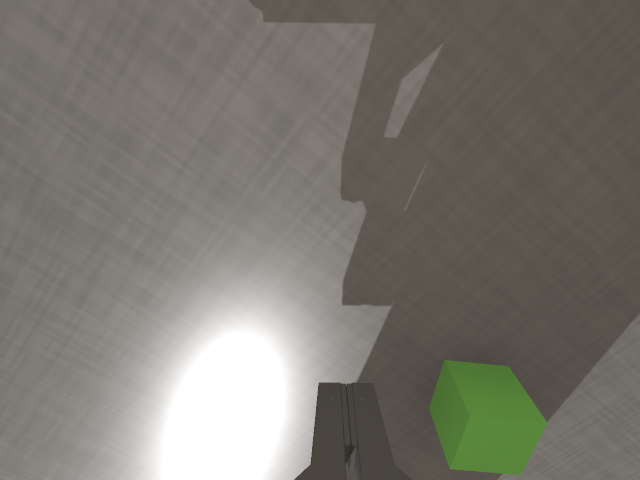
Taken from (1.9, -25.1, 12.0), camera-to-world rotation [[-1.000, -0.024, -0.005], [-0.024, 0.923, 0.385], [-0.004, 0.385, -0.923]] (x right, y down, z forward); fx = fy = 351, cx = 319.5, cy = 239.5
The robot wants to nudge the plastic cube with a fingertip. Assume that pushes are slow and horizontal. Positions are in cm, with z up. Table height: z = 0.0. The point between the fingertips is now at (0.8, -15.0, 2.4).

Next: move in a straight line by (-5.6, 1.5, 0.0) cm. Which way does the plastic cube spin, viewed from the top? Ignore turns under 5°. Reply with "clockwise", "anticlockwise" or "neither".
clockwise

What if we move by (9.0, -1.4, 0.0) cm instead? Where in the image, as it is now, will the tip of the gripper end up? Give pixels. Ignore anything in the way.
(88, 359)

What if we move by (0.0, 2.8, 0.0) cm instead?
(341, 449)
